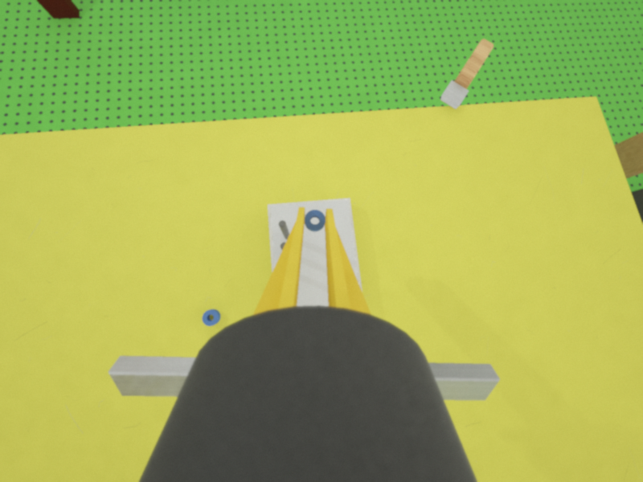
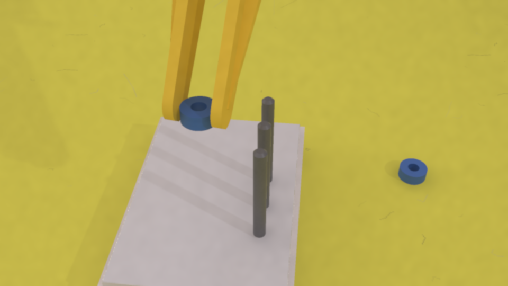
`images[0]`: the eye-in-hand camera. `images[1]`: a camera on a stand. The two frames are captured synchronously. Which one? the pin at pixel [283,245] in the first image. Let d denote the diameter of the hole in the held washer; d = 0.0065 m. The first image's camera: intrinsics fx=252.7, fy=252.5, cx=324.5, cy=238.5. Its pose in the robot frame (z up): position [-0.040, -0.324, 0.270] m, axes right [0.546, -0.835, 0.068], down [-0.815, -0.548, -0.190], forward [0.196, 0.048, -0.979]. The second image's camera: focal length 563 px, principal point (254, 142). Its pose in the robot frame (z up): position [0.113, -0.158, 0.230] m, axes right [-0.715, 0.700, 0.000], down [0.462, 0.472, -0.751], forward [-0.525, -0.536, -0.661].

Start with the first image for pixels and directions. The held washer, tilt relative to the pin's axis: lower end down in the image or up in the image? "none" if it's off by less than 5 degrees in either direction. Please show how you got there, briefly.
Lower end at (314, 221)
10 mm back along its center line: (315, 218)
If it were straight, that would be at (315, 218)
The difference has a component of 0.8 px down in the image
At about 1.35 px/mm, that's 0.8 / 1.35 = 0.6 mm
Its rear end leans asin(0.6 / 10) = 3° that way, so its lower end points up in the image
Answer: none
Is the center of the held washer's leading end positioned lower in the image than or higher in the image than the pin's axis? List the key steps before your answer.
Lower end at (314, 221), pin at (283, 245)
Gap along the axis ≈ 11.0 mm
Pushed straight on, it lands at (314, 225)
Its miss has a component of 20.9 px up in the image
Scale that way ≈ 1.24 px/mm
Offset = 20.9 / 1.24 = 16.9 mm
Answer: higher
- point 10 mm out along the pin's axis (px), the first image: (282, 243)
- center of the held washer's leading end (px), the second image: (199, 120)
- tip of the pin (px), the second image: (264, 123)
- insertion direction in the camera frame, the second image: [0.00, 0.75, 0.66]
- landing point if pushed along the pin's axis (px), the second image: (201, 140)
